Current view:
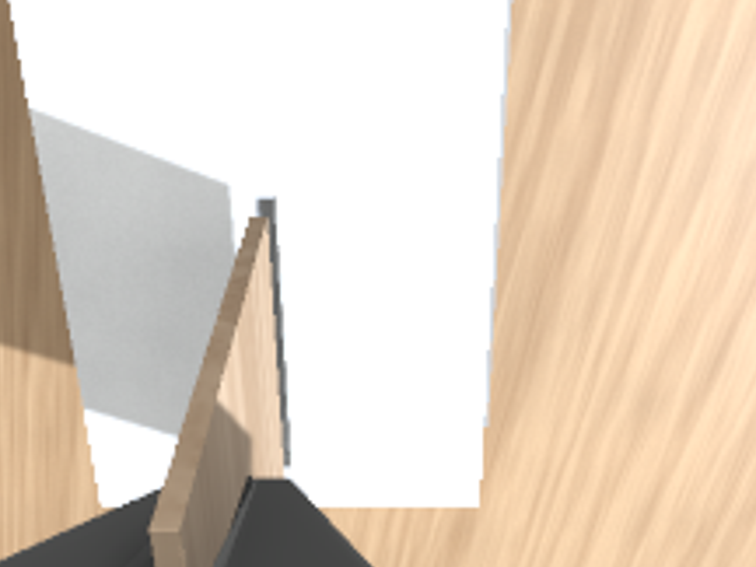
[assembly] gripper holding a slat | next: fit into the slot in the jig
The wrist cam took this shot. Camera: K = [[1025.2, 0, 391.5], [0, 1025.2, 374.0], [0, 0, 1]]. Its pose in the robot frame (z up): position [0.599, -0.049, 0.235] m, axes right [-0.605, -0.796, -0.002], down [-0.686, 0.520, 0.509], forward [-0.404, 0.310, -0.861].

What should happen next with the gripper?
It's lined up and straight, so guide it straight in.

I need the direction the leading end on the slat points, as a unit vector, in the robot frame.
[0.00, 0.00, -1.00]

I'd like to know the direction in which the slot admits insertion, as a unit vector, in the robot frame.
[0.00, 0.00, -1.00]

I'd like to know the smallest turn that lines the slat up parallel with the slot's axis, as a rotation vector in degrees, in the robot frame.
[0, 0, 0]

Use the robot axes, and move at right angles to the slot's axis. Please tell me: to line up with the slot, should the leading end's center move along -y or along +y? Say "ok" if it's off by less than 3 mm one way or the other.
ok
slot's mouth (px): [273, 344]
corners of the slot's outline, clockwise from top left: [253, 198], [273, 198], [290, 469], [273, 469]
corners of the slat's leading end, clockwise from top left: [249, 216], [267, 216], [285, 491], [269, 491]
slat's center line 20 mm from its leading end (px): [255, 431]
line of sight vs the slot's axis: 30°
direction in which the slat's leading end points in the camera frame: [0.00, -0.51, 0.86]
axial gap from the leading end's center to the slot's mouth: 7.3 mm
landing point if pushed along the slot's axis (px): [273, 343]
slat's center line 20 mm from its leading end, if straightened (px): [254, 431]
